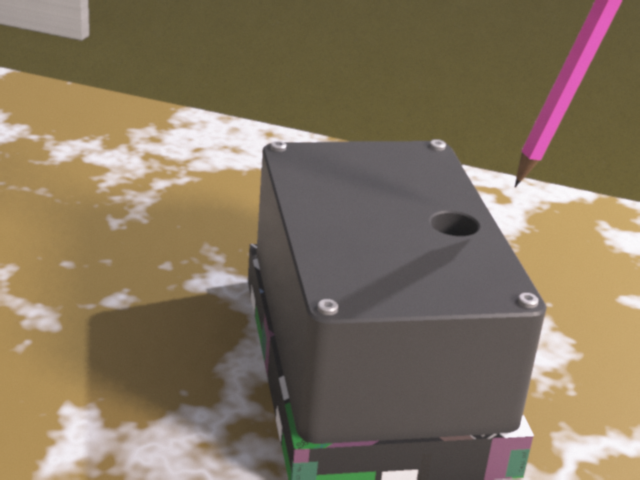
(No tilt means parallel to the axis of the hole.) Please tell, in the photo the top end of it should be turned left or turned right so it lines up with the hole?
left
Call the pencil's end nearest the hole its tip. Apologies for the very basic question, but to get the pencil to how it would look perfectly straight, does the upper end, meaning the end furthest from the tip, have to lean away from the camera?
Yes
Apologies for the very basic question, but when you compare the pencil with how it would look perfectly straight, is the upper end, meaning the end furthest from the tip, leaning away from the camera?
No
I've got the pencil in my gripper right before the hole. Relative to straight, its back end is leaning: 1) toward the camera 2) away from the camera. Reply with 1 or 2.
1
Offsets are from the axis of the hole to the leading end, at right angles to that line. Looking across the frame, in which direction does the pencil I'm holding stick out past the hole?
To the right.
